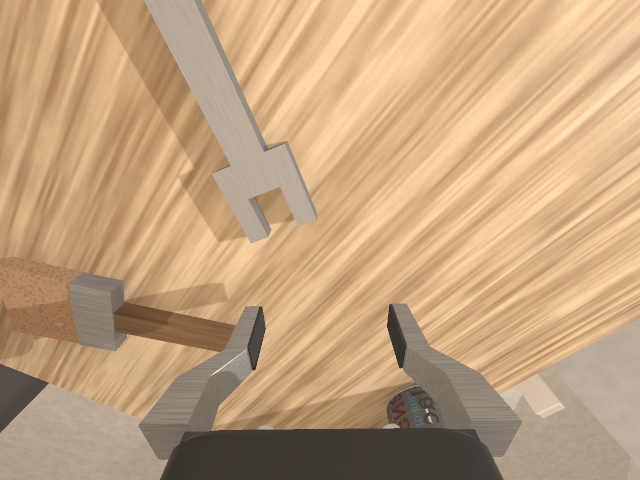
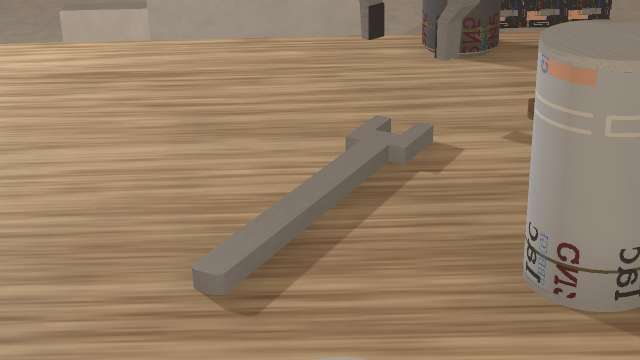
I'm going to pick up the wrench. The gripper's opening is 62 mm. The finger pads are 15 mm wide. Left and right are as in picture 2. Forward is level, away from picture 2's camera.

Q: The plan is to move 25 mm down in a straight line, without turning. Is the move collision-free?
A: Yes.
